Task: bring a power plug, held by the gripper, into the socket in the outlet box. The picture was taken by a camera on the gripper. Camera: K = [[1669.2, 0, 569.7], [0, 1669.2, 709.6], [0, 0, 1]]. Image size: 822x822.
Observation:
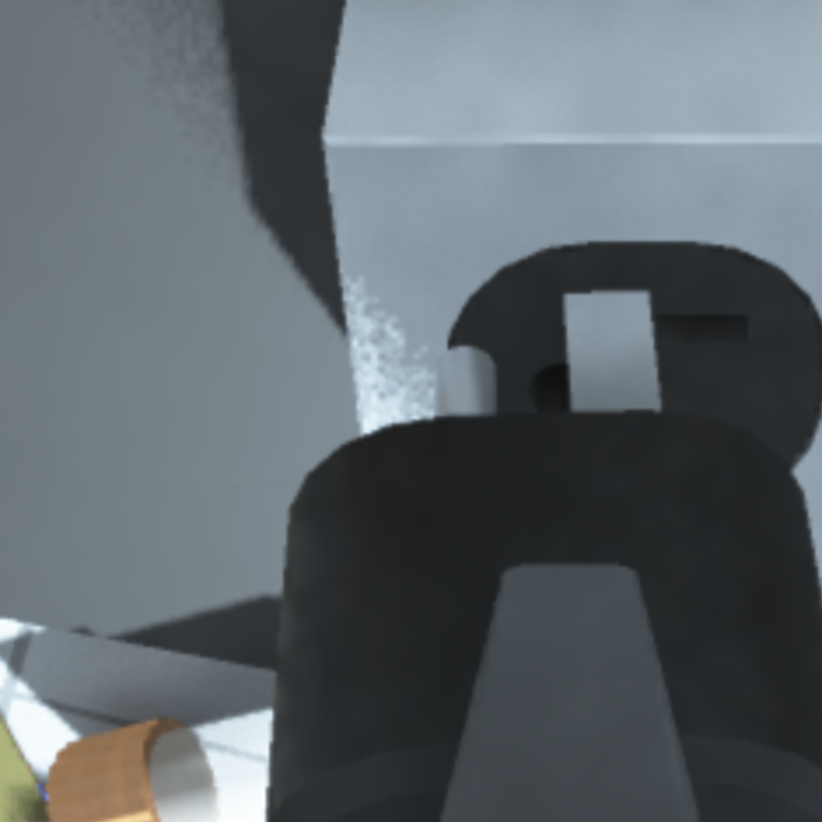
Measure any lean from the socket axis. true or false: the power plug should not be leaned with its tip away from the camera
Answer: false

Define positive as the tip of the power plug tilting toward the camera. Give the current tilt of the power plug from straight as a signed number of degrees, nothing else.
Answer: 3

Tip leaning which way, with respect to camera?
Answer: Toward the camera.

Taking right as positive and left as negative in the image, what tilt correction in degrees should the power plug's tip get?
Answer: 2°

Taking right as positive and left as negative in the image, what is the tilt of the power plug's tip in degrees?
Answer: -2°

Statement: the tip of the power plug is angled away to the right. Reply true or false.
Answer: false

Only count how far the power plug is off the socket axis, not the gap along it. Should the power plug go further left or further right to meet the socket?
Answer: right

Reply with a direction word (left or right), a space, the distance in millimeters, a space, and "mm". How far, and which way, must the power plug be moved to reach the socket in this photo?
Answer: right 8 mm

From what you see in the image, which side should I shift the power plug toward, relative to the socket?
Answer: The right

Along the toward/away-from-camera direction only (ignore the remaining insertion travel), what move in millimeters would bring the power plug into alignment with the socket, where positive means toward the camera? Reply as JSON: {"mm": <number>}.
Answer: {"mm": -5}
